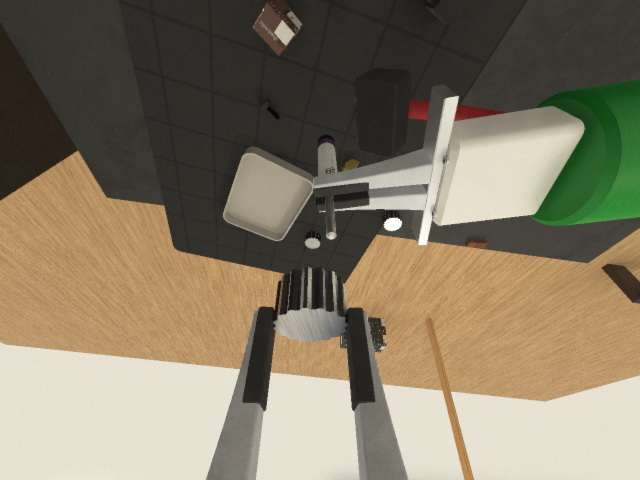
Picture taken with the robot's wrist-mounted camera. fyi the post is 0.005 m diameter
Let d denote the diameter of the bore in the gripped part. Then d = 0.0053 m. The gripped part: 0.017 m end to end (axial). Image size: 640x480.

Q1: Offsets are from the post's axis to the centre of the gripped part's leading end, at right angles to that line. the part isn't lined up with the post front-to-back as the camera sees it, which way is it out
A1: back, away from the camera
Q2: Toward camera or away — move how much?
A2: 2 mm toward the camera.
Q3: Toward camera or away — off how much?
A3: 2 mm away from the camera.
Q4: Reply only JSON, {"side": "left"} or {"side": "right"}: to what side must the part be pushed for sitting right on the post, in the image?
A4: {"side": "right"}
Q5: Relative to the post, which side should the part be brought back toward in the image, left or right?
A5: Right
